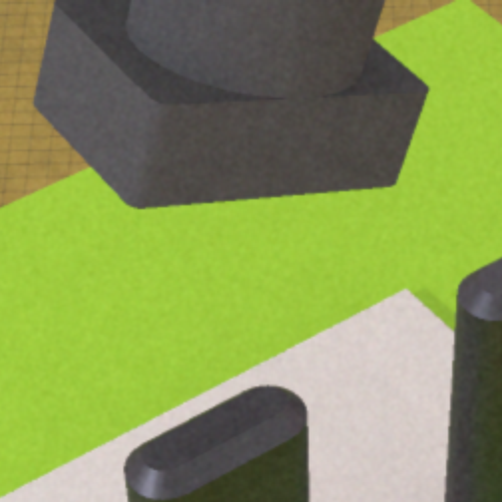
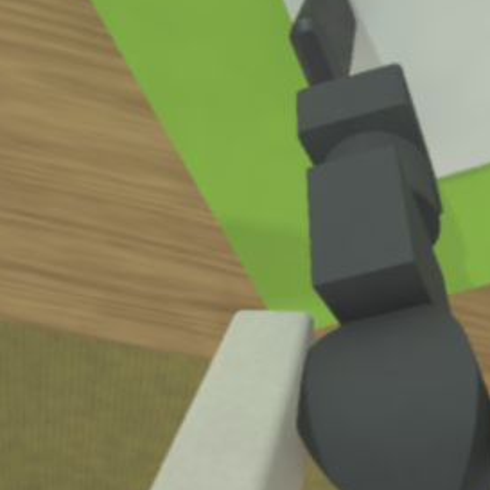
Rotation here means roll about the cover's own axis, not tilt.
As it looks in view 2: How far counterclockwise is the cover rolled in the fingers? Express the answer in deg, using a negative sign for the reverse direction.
14

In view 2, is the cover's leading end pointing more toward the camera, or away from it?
away

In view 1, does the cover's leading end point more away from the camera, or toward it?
away

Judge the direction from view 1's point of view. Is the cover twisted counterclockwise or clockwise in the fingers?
counterclockwise

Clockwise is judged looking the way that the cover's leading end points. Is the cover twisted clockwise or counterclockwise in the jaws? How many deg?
counterclockwise, 14°

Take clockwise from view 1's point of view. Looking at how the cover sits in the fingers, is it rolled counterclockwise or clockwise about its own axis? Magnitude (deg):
counterclockwise, 14°
